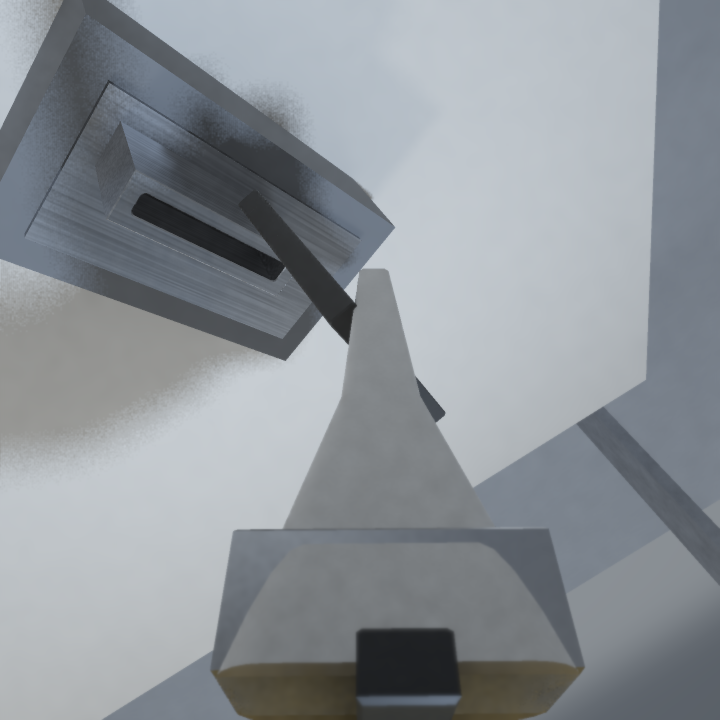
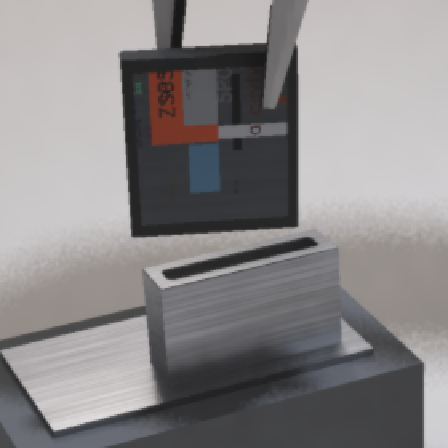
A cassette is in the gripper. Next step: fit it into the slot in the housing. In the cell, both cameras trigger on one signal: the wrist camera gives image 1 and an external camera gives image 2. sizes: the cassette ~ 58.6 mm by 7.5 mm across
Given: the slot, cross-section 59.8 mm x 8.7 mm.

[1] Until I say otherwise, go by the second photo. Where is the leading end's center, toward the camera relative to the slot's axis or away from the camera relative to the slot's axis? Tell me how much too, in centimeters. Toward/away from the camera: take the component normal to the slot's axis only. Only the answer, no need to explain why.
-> 2.20 cm toward
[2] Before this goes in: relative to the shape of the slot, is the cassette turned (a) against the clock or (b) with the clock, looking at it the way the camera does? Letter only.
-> b
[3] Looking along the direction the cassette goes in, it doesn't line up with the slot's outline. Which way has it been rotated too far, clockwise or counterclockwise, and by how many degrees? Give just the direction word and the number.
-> clockwise 18
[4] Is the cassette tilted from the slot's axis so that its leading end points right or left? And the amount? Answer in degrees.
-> 2 deg left
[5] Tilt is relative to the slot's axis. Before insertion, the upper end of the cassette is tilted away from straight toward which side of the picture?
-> Right
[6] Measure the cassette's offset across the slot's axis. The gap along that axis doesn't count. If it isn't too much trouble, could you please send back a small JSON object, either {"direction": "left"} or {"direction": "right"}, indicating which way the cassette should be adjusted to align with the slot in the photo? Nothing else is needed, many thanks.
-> {"direction": "right"}
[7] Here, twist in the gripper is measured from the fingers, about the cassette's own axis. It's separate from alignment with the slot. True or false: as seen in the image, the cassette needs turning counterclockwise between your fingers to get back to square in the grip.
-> False
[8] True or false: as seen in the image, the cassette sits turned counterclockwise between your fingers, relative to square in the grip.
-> True
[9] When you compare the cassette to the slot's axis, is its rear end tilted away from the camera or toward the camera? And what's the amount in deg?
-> 5 deg toward
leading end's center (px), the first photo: [298, 256]
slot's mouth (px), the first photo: [216, 242]
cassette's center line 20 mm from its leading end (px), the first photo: [322, 286]
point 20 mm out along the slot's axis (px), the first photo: [229, 273]
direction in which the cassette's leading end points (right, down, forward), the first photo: [-0.45, -0.58, 0.68]
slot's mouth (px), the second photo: [240, 258]
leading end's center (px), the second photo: [214, 227]
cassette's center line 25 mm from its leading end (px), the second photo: [212, 164]
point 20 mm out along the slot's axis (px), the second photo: [237, 208]
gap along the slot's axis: 2.30 cm
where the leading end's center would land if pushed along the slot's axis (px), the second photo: [218, 286]
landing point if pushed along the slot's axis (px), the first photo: [278, 223]
